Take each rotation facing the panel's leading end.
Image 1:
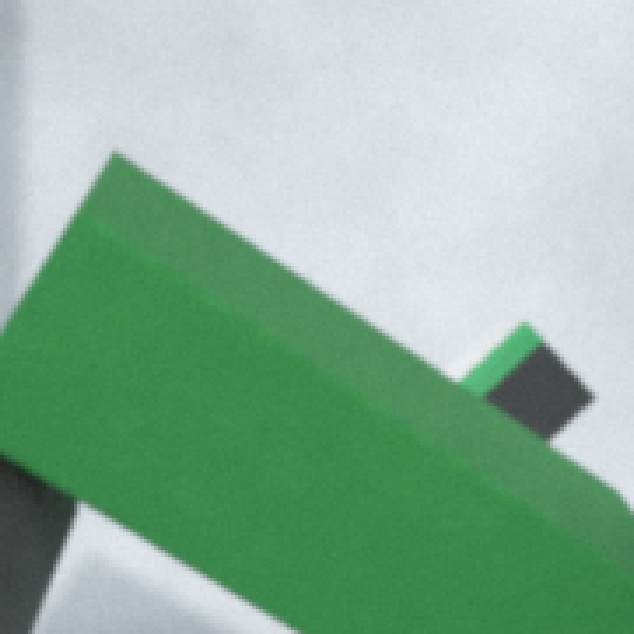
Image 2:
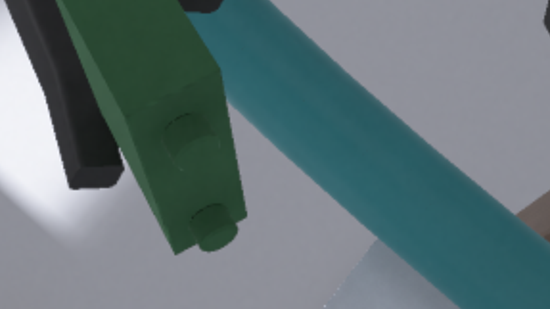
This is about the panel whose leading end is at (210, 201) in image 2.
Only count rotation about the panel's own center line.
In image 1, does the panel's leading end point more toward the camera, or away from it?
Away
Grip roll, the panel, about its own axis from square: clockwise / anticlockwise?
Anticlockwise
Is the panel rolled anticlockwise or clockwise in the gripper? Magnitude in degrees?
Anticlockwise, 30 deg
